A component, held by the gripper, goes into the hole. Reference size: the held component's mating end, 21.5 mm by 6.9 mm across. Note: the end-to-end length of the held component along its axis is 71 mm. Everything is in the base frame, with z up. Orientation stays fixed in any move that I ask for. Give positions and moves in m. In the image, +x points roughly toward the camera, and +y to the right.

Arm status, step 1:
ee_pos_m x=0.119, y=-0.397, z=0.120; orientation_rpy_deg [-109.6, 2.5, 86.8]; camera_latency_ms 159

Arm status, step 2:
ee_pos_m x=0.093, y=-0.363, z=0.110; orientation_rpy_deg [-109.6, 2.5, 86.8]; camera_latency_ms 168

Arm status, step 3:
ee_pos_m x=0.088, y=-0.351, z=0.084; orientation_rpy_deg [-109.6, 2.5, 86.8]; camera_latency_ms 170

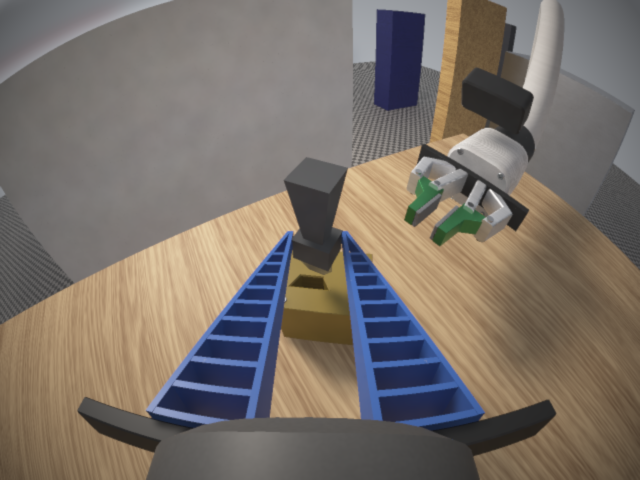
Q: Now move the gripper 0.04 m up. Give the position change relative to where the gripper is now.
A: x=0.000, y=0.000, z=0.040

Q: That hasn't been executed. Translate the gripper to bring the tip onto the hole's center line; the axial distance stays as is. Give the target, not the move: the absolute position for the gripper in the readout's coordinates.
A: x=0.089, y=-0.356, z=0.084
